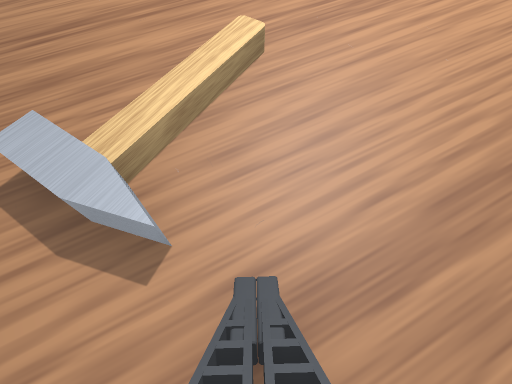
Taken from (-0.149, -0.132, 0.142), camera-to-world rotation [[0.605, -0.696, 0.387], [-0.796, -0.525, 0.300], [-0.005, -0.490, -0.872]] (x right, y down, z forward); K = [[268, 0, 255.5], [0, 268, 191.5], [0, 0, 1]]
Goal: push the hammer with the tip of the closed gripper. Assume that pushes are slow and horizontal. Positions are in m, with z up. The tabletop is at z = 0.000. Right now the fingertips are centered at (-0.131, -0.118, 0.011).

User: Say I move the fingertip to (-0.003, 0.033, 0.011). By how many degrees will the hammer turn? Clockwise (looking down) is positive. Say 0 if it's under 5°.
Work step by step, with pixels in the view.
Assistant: The push goes from (256, 286) to (204, 41).
In the view, it goes mostly up.
The center of mass is at (89, 165). Projected to the push's height, it's at (92, 169).
The push's line passes right of the center of mass.
Pushing up, right of the center of mass, turns it counterclockwise.
Answer: -20
